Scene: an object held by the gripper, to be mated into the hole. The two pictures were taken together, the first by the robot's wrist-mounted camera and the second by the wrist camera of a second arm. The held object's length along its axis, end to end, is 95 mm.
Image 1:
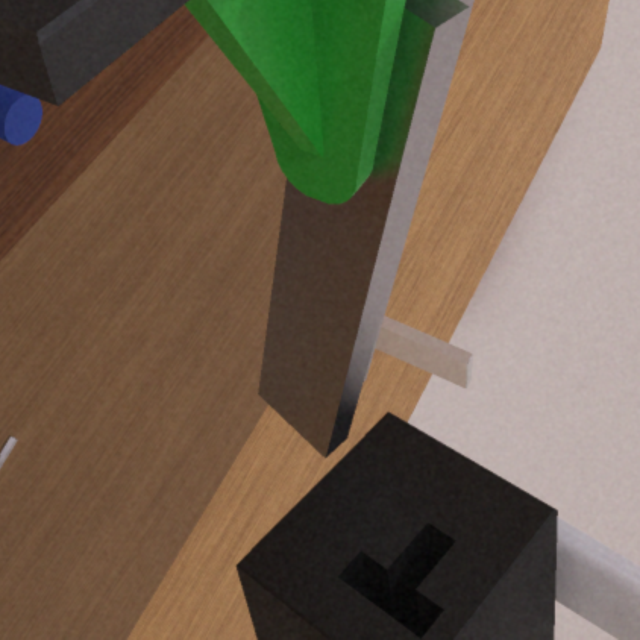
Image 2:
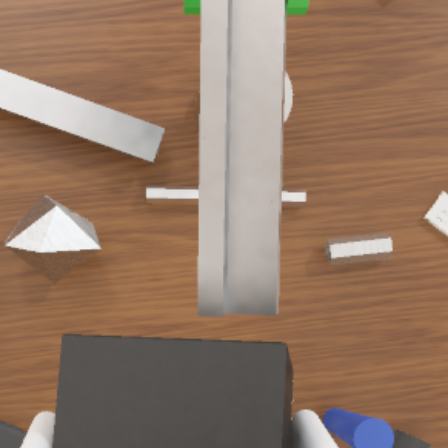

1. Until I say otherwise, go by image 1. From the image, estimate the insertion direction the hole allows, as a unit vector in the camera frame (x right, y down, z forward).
[0.13, 0.81, 0.57]

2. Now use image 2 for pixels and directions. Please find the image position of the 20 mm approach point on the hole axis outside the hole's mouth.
[173, 250]

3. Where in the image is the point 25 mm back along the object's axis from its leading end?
[242, 202]

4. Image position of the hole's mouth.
[166, 348]

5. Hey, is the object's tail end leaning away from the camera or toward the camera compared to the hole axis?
toward

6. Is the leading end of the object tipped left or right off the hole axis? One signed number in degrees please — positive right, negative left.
3

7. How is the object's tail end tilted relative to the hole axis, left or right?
left

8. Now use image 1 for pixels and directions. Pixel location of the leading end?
[323, 397]

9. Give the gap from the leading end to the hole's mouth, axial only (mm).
13.2

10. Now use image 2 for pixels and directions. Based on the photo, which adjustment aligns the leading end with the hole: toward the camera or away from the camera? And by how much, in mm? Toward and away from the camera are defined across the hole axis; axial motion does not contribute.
25.5 mm toward

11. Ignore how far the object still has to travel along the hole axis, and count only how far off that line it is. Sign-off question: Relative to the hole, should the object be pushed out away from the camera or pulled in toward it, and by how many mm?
In toward the camera, 25.5 mm

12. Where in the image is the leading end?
[240, 312]

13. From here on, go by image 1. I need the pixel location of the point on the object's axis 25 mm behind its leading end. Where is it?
[341, 319]

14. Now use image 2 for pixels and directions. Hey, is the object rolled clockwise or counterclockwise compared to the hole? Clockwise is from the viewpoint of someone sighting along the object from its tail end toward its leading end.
clockwise

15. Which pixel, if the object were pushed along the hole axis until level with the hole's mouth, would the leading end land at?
[237, 369]

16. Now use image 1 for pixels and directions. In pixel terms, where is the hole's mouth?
[410, 568]

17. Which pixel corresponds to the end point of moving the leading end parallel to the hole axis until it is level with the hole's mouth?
[332, 444]

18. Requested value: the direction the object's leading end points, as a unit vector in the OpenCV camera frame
[-0.11, 0.67, 0.73]

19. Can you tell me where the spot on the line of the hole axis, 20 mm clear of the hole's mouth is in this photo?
[401, 492]

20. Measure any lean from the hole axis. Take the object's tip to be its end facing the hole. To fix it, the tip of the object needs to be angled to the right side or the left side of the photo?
It needs to be angled to the right side.

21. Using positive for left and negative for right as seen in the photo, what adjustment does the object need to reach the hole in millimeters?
-10.5 mm

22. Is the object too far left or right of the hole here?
left
